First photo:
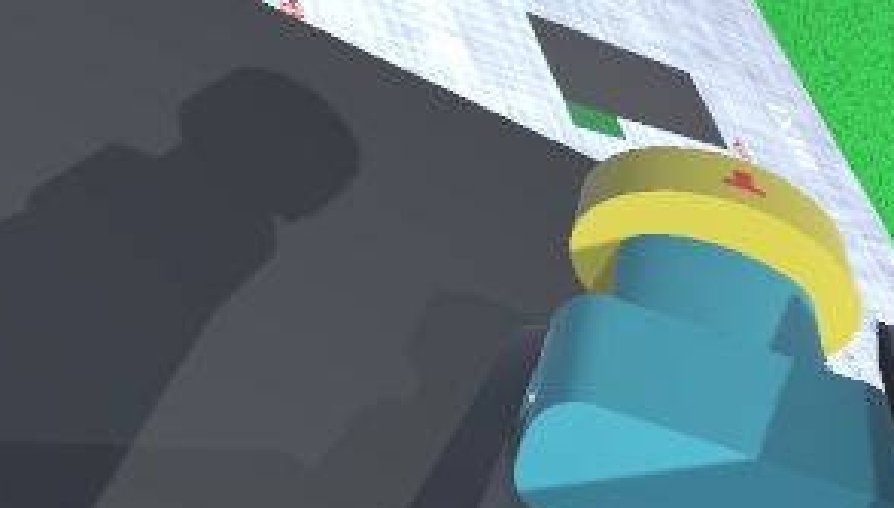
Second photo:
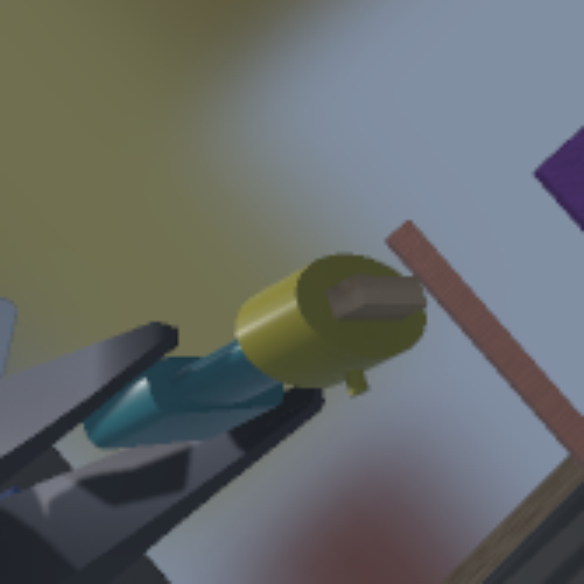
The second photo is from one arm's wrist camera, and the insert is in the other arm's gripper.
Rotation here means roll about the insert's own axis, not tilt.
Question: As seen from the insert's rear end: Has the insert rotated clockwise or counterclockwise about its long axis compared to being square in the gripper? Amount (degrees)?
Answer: Clockwise, 21 degrees
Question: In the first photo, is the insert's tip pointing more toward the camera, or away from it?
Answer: Away
